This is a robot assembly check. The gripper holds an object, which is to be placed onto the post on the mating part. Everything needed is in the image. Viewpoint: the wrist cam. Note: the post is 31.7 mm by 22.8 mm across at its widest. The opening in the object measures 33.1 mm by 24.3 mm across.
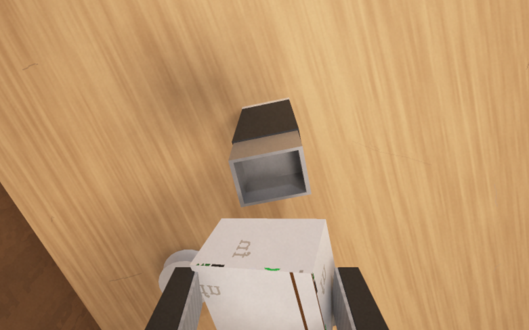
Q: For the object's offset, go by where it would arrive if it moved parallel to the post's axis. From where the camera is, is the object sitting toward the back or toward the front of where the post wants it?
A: back

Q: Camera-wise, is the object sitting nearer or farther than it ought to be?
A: farther

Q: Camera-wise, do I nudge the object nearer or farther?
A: nearer

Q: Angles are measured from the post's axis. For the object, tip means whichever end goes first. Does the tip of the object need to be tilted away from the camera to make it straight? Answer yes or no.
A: yes

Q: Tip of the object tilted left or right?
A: Right

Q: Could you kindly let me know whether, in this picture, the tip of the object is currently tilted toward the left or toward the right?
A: The tip is tilted toward the right.

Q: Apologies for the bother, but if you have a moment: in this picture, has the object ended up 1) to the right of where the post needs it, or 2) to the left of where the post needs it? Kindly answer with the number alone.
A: 1

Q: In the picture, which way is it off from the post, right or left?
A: right

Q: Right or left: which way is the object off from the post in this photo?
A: It's off to the right.

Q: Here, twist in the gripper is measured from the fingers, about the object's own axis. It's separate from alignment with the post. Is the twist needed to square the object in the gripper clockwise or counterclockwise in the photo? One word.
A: clockwise
